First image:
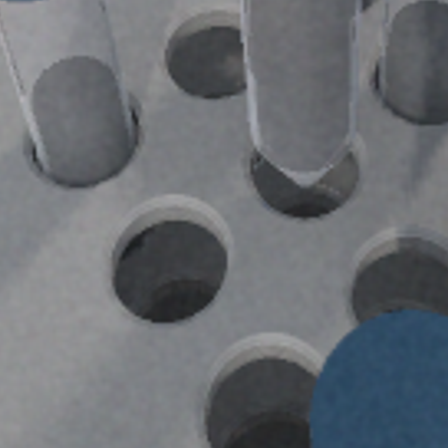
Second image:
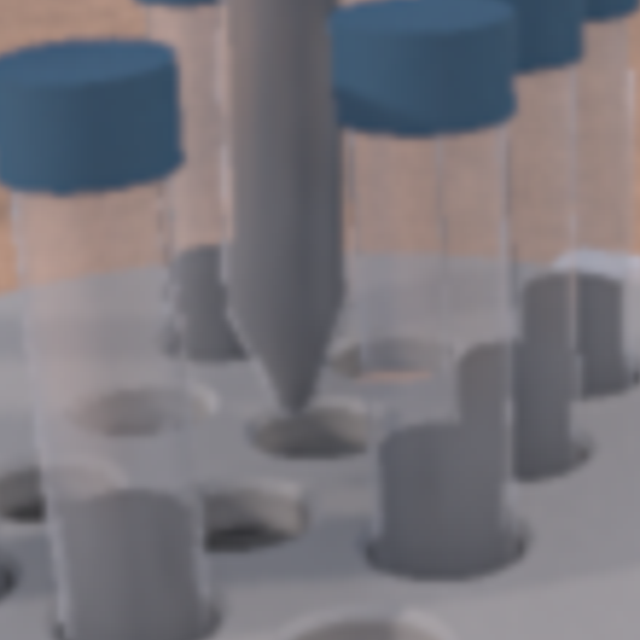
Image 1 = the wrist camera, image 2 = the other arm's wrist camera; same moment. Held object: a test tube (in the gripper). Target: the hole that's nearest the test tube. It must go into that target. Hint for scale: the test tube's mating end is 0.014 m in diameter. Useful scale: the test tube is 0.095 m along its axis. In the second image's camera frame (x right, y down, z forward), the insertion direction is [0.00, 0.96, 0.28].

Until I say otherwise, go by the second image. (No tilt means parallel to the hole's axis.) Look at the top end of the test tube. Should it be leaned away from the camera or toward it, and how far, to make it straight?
Toward the camera, 2 degrees

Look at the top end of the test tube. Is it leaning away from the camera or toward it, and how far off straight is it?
Away from the camera, 2 degrees

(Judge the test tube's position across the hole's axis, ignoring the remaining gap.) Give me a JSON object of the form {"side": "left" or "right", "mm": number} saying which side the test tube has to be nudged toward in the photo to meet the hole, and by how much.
{"side": "right", "mm": 2.9}

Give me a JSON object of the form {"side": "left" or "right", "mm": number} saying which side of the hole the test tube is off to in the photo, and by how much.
{"side": "left", "mm": 2.9}

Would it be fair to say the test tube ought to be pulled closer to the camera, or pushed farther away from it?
pushed

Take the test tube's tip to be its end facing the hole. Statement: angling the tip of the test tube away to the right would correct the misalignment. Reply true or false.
true

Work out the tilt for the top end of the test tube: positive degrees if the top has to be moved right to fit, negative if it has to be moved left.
-2°
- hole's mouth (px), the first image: (305, 160)
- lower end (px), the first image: (305, 174)
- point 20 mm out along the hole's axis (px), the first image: (303, 83)
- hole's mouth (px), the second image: (321, 427)
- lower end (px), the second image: (294, 413)
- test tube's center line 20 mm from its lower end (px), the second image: (288, 239)
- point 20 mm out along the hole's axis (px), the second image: (310, 257)
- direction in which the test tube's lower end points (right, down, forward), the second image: [-0.03, 0.97, 0.25]
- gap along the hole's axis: 2.5 mm
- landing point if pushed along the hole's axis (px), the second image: (295, 434)
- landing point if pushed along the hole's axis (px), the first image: (305, 183)

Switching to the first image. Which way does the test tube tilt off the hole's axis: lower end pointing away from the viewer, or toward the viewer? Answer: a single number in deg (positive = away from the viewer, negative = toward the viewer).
-3
